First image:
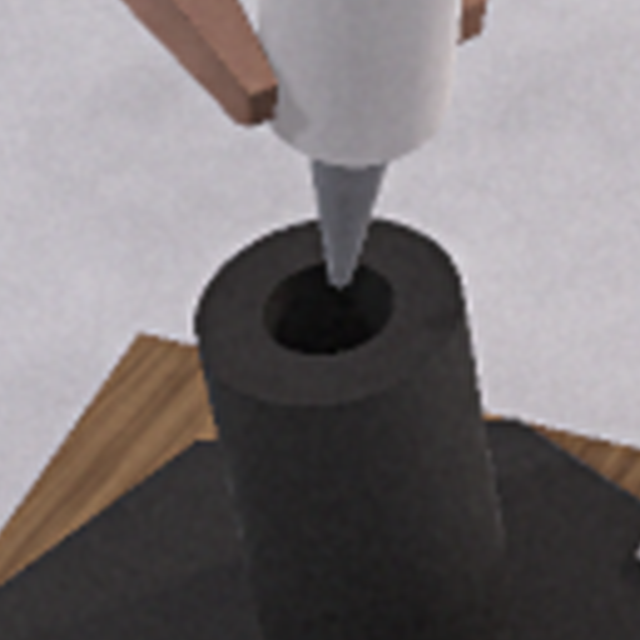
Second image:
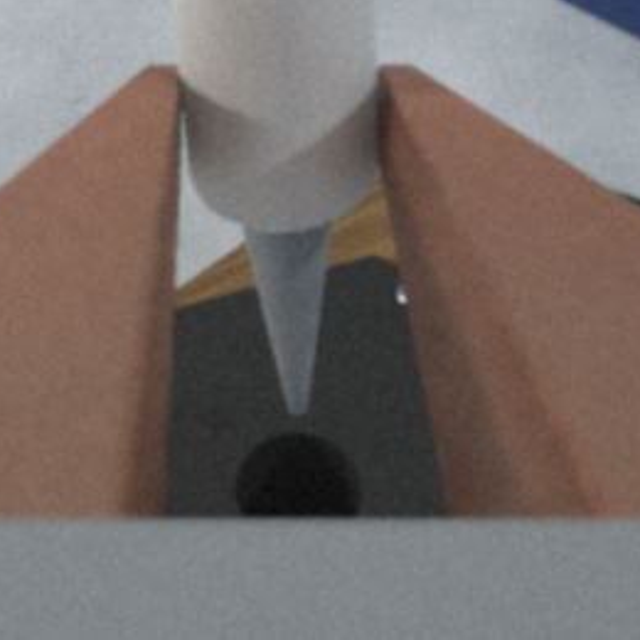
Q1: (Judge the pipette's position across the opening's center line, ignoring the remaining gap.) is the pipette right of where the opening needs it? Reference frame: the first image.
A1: yes
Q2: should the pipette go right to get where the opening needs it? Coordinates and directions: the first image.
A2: no
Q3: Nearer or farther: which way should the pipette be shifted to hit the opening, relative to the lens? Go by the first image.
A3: Farther
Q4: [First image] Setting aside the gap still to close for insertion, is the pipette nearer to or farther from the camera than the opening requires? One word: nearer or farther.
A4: nearer
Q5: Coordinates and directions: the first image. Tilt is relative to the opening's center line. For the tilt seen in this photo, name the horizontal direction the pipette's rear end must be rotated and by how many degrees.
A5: Left, 8.5°
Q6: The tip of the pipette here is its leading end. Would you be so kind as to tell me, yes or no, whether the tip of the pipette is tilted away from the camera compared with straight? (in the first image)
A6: Yes
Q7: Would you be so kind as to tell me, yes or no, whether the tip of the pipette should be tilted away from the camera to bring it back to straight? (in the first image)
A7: No
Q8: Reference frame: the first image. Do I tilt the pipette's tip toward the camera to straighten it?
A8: Yes.
